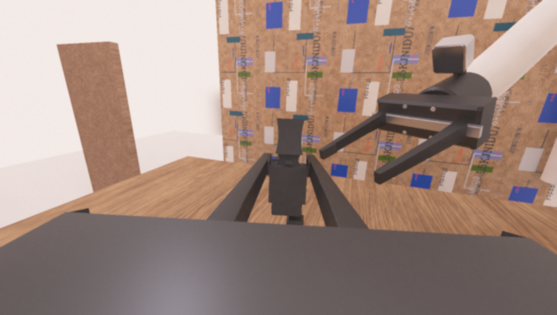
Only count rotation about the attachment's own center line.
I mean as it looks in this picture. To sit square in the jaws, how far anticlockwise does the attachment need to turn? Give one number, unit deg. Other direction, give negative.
0
